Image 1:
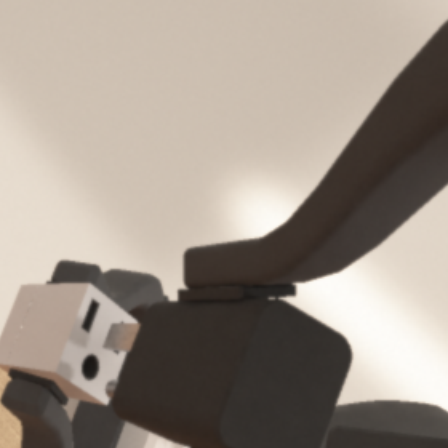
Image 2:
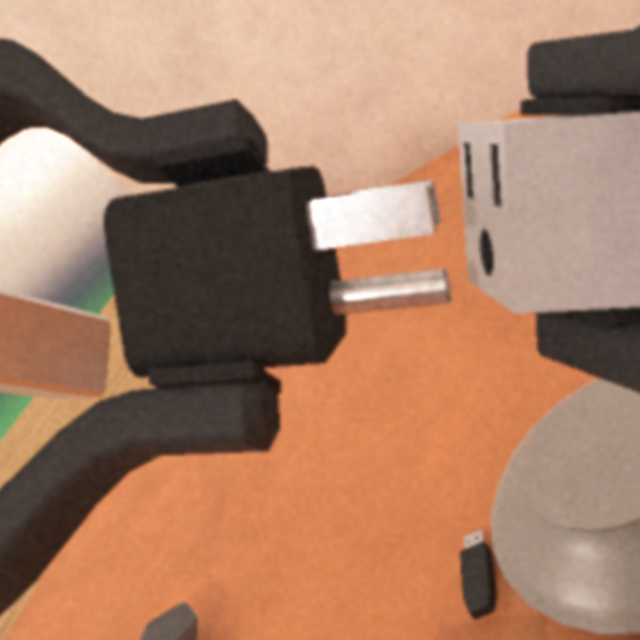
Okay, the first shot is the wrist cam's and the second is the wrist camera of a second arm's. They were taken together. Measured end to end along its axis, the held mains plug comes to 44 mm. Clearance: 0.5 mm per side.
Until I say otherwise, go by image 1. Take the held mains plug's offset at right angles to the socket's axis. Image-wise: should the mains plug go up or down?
Up
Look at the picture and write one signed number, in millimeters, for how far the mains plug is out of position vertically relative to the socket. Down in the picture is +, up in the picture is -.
+4 mm
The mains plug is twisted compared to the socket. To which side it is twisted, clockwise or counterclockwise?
Counterclockwise
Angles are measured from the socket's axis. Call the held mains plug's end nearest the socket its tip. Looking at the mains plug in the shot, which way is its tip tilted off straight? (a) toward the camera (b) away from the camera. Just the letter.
b
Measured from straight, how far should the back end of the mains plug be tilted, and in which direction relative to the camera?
16°, away from the camera
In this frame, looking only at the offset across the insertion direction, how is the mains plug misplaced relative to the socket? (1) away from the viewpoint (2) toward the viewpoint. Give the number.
1
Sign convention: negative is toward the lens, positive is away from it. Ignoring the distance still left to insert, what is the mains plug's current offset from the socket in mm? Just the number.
1
